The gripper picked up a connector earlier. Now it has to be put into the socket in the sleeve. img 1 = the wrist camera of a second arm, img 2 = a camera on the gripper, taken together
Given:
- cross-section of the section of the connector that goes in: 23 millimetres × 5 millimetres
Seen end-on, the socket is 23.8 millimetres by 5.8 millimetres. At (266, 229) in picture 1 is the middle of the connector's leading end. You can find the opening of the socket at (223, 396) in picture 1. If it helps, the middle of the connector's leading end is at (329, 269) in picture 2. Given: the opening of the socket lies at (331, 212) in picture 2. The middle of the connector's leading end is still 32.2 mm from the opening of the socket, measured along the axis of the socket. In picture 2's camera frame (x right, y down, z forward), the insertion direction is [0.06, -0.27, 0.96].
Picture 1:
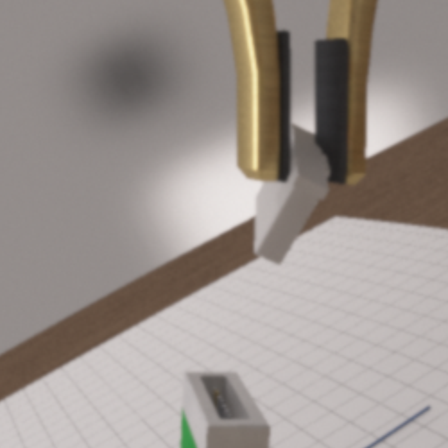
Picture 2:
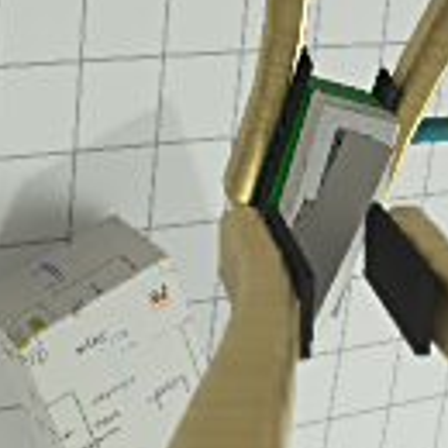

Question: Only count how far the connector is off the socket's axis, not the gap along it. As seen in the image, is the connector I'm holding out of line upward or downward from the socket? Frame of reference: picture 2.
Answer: upward

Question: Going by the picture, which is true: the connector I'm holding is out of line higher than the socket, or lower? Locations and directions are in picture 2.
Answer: higher

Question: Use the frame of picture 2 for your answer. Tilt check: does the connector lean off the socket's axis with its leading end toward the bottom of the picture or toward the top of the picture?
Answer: down

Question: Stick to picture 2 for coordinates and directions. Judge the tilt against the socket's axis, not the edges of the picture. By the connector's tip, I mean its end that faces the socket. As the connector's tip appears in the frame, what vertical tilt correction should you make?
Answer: Tip tilted up

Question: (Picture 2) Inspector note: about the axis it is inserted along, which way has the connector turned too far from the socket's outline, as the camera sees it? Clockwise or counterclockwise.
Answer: clockwise

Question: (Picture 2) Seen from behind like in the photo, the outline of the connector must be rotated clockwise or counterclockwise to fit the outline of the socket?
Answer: counterclockwise

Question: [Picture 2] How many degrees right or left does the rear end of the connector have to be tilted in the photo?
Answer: 13° right.

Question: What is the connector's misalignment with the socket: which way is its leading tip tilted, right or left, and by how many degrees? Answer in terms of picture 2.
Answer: Right, 13 degrees

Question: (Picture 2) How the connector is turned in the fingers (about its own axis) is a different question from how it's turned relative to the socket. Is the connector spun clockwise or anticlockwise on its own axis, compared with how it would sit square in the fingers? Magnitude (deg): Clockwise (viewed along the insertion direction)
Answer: 28 degrees clockwise
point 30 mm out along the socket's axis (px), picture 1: (229, 240)
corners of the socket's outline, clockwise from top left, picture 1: (199, 375), (226, 375), (251, 419), (220, 419)
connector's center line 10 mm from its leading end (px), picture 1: (291, 185)
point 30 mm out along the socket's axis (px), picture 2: (377, 280)
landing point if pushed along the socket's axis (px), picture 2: (287, 197)
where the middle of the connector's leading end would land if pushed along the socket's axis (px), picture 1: (258, 396)
